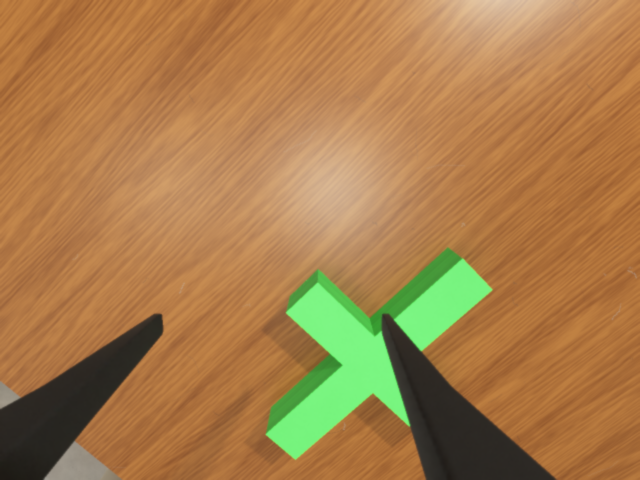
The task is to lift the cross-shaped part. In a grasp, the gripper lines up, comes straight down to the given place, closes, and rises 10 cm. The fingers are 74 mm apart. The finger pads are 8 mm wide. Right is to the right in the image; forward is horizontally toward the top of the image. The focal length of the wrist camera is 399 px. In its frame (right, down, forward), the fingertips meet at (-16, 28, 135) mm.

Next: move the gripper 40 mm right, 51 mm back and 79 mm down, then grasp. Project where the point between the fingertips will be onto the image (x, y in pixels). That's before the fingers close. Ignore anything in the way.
(363, 349)

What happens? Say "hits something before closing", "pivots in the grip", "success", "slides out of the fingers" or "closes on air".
success
